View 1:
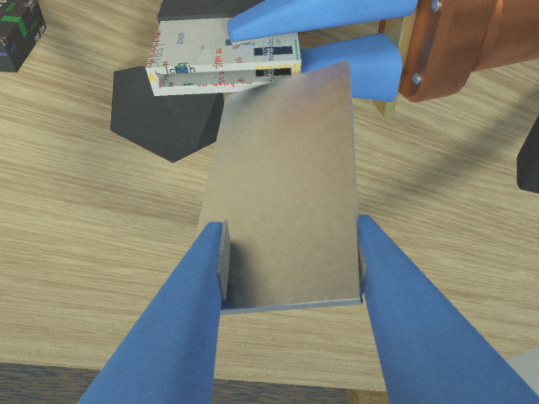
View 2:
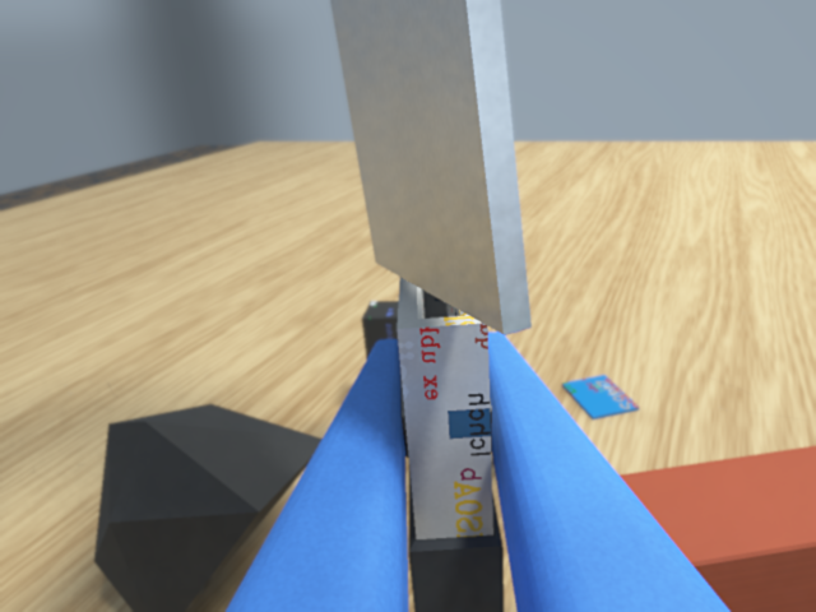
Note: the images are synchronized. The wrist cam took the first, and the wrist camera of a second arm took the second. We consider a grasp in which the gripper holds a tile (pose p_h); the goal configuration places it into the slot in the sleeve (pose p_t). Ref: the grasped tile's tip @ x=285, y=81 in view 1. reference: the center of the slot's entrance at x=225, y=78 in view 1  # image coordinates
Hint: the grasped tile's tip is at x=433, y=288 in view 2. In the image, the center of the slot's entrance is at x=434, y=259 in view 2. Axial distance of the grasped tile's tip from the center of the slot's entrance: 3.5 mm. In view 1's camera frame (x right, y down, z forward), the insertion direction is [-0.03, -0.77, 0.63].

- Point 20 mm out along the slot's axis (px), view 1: x=222, y=107
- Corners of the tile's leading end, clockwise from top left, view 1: x=226, y=95, x=348, y=59, x=350, y=67, x=230, y=101
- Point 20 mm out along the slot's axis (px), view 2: x=427, y=153
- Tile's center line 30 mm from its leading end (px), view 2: x=403, y=81
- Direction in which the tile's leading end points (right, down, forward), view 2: [0.15, 0.94, 0.30]
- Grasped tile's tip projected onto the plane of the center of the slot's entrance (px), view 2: x=435, y=309
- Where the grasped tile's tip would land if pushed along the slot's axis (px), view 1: x=285, y=77

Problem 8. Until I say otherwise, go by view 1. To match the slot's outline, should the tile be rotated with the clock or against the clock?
with

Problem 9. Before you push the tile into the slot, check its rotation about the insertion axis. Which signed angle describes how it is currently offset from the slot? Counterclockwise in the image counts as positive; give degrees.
+20°

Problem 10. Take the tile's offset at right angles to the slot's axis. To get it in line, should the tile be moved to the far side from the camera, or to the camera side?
To the far side from the camera, 1.3 mm.

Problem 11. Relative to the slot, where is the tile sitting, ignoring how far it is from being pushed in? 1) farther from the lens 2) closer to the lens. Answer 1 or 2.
2

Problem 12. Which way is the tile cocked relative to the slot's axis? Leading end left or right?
Right

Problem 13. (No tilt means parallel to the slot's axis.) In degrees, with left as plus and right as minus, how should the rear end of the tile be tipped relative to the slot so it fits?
-6°

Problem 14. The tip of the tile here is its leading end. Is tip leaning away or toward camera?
toward

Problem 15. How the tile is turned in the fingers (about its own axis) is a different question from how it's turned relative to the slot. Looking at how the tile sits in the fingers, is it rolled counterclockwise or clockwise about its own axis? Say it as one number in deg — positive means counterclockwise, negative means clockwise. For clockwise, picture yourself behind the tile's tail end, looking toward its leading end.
+20

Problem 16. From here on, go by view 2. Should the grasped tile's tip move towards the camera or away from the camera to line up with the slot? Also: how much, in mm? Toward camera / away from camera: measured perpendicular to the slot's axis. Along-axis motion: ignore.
Away, 24.9 mm

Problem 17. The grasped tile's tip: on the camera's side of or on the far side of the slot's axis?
Camera's side
